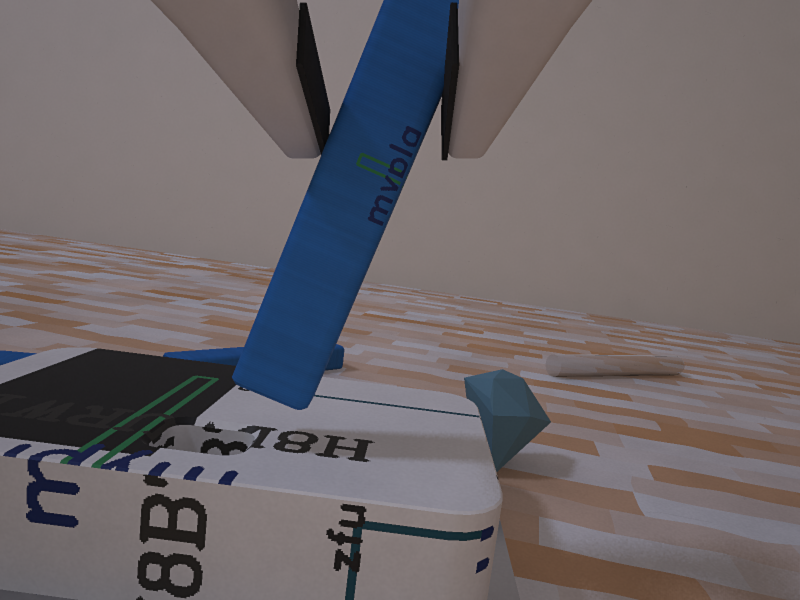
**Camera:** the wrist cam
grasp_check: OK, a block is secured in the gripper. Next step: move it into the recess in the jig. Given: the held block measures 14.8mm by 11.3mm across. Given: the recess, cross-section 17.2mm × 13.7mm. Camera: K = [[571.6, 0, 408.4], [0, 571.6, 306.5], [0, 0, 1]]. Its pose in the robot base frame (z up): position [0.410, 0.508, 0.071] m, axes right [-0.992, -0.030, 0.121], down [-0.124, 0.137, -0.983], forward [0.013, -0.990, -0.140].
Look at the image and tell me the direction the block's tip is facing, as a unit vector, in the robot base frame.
[0.29, 0.00, -0.96]

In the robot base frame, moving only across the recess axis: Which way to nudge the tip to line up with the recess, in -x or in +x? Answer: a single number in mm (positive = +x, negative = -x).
12

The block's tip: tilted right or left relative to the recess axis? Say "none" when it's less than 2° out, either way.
Left

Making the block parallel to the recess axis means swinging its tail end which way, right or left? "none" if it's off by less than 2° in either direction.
Left

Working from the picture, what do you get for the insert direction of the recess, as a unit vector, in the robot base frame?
[0.00, 0.00, -1.00]

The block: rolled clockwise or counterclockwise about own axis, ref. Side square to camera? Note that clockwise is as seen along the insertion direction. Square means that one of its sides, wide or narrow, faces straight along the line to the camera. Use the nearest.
Clockwise

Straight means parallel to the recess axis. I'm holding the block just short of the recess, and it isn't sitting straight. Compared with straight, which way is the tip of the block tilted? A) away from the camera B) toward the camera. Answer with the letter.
A

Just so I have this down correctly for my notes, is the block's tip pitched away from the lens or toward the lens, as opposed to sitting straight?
Away

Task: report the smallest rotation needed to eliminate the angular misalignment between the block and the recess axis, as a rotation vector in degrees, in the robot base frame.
[0, 17, 0]
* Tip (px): (273, 389)
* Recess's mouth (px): (204, 434)
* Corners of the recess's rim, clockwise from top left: (142, 442), (175, 417), (259, 427), (237, 454)
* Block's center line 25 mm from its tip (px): (323, 268)
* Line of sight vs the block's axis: 70°
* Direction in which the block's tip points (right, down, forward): [-0.40, 0.91, 0.14]
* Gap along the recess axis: 10 mm
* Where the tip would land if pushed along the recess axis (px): (268, 440)
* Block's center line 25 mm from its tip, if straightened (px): (285, 258)
